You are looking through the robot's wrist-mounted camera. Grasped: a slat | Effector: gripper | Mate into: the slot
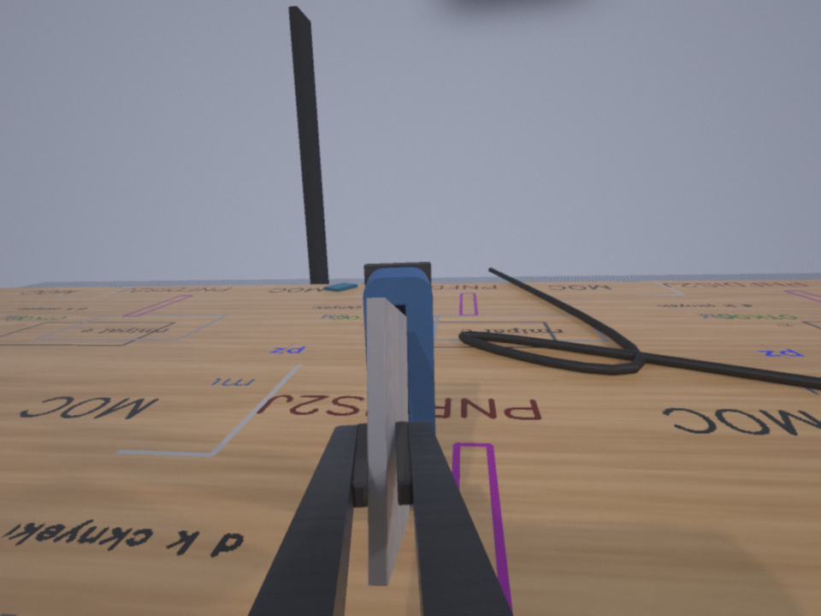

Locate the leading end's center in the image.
(401, 413)
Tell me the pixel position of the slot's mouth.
(401, 390)
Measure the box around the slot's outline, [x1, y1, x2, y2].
[391, 305, 410, 469]
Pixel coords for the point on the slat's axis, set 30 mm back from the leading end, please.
(381, 432)
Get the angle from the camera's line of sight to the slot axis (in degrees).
23°
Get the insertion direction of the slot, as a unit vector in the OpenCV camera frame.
[-0.02, -0.23, 0.97]
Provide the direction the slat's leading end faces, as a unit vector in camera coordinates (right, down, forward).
[0.10, 0.11, 0.99]
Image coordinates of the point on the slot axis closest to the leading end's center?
(401, 413)
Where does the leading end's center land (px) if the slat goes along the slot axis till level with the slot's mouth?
(401, 390)
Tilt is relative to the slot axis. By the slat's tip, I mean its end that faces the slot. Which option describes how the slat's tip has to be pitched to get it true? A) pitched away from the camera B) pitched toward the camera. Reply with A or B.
B
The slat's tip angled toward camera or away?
away
